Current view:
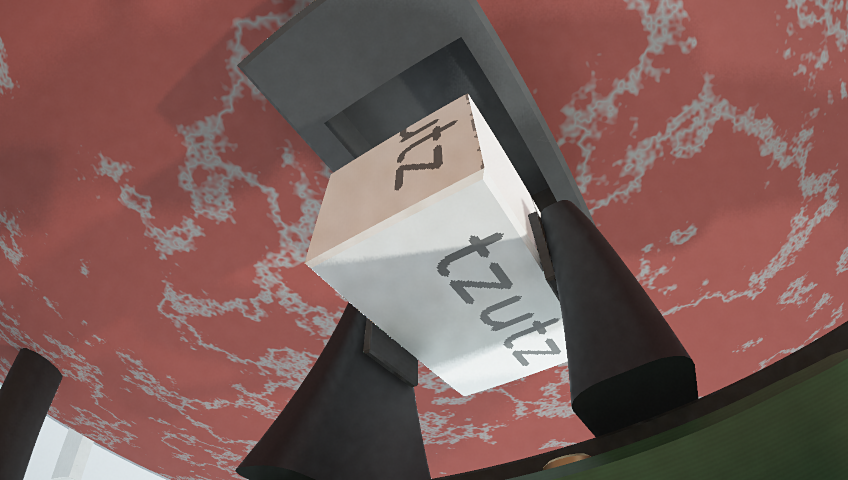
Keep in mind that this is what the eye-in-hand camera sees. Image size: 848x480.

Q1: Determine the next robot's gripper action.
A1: It's lined up and straight, so slide it straight in.

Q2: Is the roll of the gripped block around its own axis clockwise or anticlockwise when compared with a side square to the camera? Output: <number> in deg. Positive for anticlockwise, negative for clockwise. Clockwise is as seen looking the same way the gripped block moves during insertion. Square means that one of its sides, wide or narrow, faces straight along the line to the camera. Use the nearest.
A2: 25

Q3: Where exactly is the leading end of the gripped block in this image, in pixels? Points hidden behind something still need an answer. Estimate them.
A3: (462, 220)

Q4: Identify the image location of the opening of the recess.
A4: (453, 169)

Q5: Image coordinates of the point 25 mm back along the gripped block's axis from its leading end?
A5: (470, 301)

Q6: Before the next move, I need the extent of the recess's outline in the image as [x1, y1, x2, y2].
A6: [323, 36, 562, 265]

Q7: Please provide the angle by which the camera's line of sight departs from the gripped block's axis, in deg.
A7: 39°

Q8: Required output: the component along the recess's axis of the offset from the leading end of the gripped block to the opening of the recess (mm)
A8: 22 mm

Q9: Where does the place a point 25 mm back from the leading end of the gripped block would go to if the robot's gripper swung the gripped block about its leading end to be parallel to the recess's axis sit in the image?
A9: (470, 301)

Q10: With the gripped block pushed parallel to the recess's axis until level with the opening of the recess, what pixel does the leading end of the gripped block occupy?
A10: (456, 170)
